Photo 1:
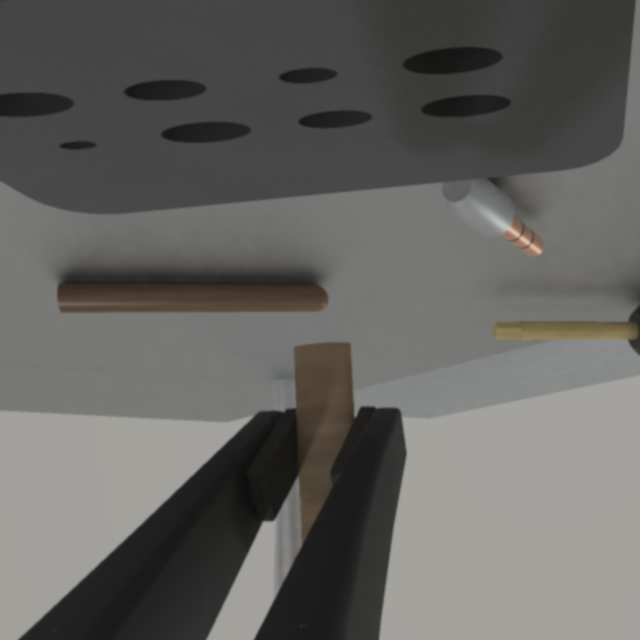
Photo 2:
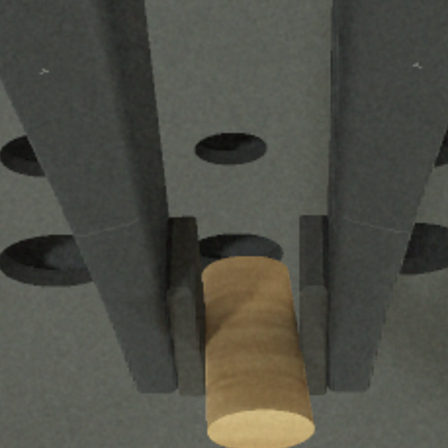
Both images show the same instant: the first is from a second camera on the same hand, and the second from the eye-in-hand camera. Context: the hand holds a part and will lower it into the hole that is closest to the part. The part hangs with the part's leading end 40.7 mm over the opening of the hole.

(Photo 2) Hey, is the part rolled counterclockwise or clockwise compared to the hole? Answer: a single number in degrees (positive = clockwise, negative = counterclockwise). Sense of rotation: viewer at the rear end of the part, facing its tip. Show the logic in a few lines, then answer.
Across its tip, its midline runs from [203, 274] to [287, 271]
Matched to the hole, that would run from [203, 274] to [287, 271]
So it's rolled about 0°
So: 0

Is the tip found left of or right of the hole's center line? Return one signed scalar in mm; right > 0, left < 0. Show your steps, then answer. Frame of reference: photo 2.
Tip at [245, 272], hole at [230, 148]
Gap along the axis ≈ 40.7 mm
Pushed straight in, it lands at [231, 148]
Its miss has a component of 0.9 px right
Scale that way ≈ 8.43 px/mm
Offset = 0.9 / 8.43 = 0.1 mm
So: 0.1

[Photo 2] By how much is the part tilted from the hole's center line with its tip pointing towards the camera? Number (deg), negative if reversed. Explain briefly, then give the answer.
Tip at [245, 272]
30 mm back along its center line: [259, 415]
If it were straight, that would be at [261, 414]
The difference has a component of 0.4 px away from the camera
At about 11.62 px/mm, that's 0.4 / 11.62 = 0.0 mm
Its rear end leans asin(0.0 / 30) = 0° that way
So: 0
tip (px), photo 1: [322, 345]
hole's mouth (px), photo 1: [308, 75]
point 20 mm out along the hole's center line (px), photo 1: [314, 205]
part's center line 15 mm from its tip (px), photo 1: [327, 451]
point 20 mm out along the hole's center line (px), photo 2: [236, 203]
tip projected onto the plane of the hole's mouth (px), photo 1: [308, 75]
